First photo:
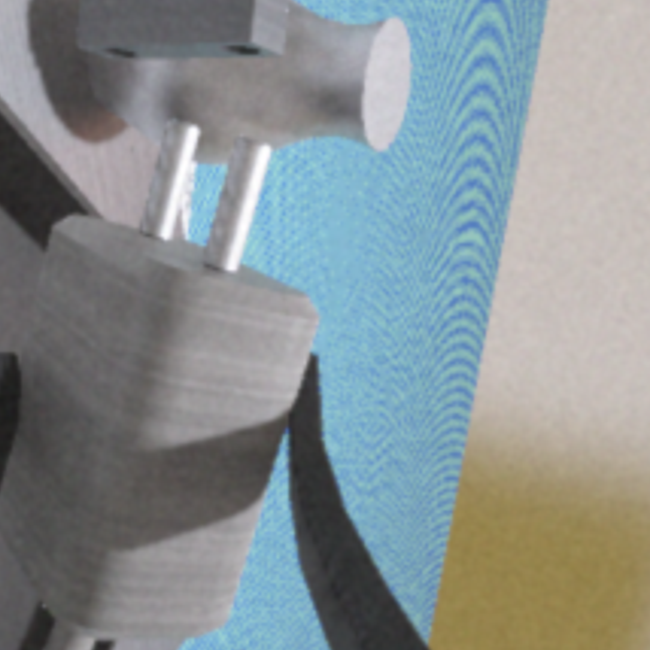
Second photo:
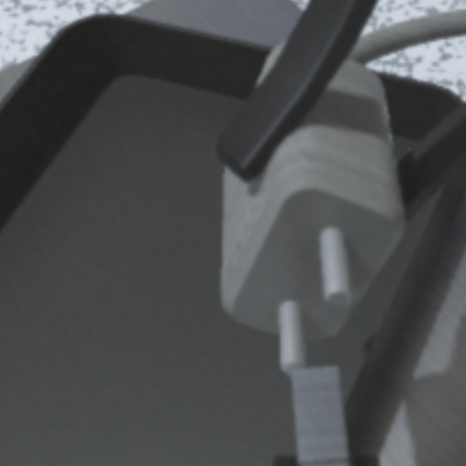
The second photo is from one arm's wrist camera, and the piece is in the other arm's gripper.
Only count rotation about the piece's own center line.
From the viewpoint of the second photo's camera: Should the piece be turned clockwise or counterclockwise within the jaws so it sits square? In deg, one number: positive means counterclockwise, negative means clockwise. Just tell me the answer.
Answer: -31

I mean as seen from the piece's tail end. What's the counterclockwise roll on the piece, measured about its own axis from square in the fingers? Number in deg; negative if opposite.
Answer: -31

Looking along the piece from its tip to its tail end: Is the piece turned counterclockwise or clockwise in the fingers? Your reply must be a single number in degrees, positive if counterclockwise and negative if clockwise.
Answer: +31
